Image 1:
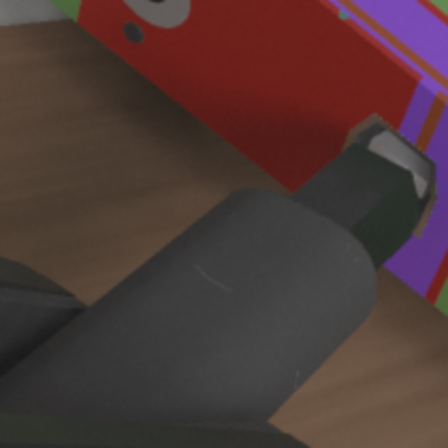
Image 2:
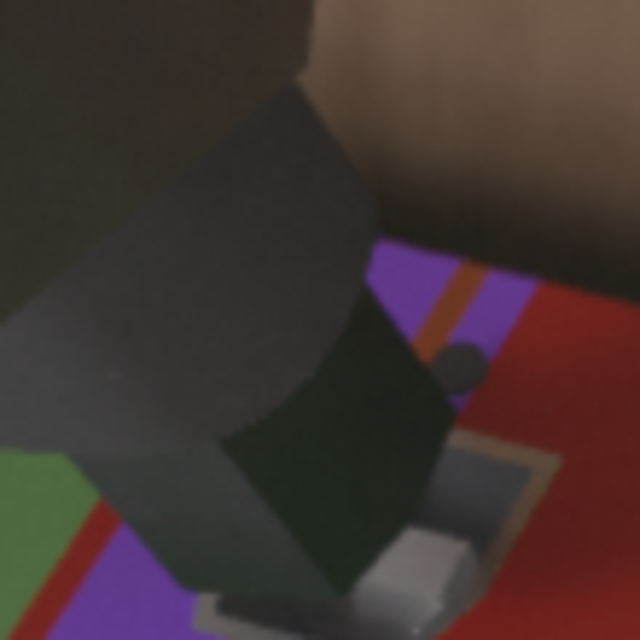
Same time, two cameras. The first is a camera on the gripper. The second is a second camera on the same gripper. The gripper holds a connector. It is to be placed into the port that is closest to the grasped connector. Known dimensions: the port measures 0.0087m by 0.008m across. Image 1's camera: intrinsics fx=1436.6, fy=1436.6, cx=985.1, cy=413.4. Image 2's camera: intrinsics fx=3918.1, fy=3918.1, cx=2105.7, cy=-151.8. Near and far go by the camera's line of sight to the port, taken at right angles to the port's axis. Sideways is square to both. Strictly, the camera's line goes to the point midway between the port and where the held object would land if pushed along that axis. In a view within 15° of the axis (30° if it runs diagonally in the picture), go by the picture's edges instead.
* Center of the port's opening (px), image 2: (360, 536)
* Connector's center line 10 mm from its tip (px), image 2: (178, 337)
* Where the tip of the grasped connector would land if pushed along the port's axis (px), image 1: (399, 173)
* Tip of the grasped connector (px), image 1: (379, 185)
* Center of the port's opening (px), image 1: (391, 172)

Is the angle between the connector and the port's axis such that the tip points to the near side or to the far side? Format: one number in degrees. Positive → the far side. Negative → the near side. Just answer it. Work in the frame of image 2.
-6

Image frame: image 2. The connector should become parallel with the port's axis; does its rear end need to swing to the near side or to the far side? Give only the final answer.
Near side

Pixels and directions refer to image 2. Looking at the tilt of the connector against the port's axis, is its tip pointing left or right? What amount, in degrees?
5° right
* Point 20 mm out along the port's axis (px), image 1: (229, 269)
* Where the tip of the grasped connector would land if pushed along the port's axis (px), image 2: (332, 543)

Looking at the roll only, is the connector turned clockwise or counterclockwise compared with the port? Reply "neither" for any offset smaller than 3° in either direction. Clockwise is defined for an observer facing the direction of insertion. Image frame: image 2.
Counterclockwise

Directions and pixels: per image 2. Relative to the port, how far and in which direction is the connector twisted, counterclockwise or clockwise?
It's twisted 8° counterclockwise.

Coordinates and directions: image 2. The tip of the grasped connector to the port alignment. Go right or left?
Right

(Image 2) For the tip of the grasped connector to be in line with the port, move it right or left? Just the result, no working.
Right
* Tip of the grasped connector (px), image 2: (309, 503)
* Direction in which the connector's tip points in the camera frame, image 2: [0.06, 0.65, 0.76]
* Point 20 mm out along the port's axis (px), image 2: (181, 210)
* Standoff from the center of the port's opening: 3 mm
